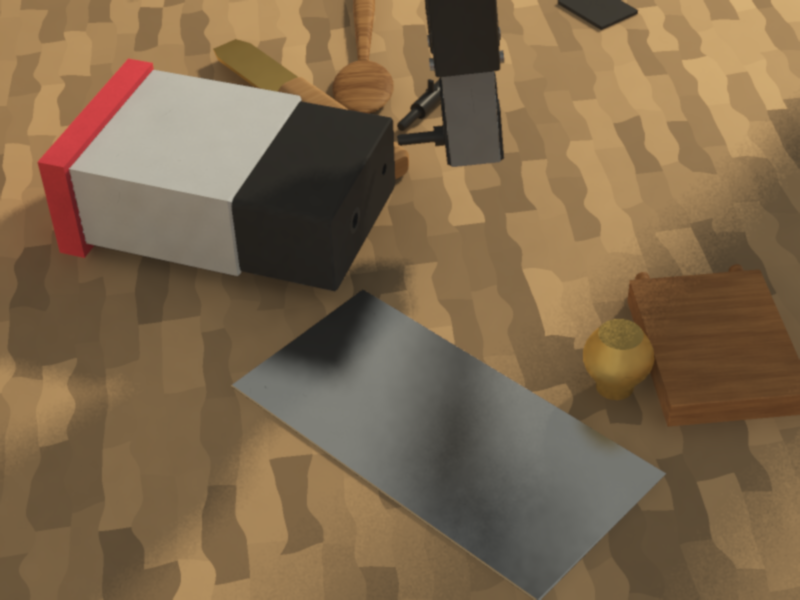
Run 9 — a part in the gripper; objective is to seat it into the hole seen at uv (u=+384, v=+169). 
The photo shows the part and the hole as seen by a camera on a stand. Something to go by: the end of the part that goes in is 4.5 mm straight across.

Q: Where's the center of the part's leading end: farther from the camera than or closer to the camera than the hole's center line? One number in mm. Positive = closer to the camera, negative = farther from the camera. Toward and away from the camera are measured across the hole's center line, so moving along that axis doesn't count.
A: 8.5

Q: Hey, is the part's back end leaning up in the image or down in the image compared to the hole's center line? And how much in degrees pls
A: Up, 17 degrees

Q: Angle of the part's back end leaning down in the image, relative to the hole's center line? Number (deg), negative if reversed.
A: -17

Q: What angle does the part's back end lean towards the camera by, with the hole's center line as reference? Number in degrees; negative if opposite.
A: -13

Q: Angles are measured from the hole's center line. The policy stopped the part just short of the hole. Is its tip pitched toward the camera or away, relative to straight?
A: Its tip is pitched toward the camera.
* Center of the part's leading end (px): (397, 140)
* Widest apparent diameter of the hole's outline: 13 px
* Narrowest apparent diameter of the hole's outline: 4 px
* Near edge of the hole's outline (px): (382, 169)
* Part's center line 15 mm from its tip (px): (436, 136)
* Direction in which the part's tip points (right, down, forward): [-0.99, 0.10, 0.06]
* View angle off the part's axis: 87 degrees
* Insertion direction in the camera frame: [-0.95, -0.20, 0.26]
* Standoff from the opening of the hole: 5.7 mm
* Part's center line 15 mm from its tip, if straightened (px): (434, 147)
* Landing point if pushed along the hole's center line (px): (383, 137)
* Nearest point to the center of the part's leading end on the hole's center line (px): (397, 172)
